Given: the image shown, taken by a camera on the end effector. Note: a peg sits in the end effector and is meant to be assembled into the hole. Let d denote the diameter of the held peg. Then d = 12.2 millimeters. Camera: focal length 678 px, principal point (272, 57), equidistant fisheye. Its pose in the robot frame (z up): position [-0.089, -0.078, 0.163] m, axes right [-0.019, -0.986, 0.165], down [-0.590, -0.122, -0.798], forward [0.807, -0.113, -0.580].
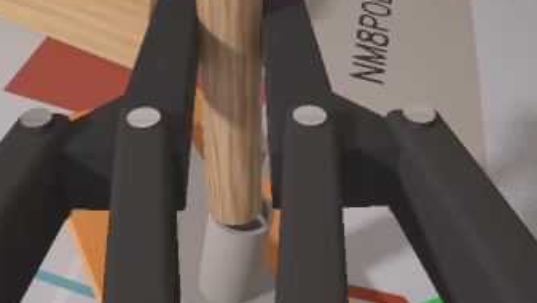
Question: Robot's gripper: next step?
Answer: Swing the peg's back end 9° right and 4° towards the camera, pivoting on its lower end. Move the peg 2 mm right and 3 mm away from the camera. Then slide it straight in.
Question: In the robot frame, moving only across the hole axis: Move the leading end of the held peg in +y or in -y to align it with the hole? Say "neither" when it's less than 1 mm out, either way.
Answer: -y
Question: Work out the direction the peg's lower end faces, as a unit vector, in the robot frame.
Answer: [-0.09, -0.15, -0.98]
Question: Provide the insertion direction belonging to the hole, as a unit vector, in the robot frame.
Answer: [0.00, 0.00, -1.00]
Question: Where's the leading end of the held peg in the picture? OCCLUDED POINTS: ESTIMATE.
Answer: (234, 208)
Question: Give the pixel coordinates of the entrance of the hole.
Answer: (242, 210)
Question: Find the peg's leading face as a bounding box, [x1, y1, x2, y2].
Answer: [211, 192, 258, 225]
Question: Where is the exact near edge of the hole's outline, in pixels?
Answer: (238, 230)
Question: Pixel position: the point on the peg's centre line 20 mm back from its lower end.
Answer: (232, 138)
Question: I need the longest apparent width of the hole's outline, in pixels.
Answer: 54
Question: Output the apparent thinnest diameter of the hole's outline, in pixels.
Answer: 40
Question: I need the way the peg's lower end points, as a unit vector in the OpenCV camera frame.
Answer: [-0.01, 0.86, 0.52]
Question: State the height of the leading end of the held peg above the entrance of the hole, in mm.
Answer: 3
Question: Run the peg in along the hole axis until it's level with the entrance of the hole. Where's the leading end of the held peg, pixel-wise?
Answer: (233, 217)
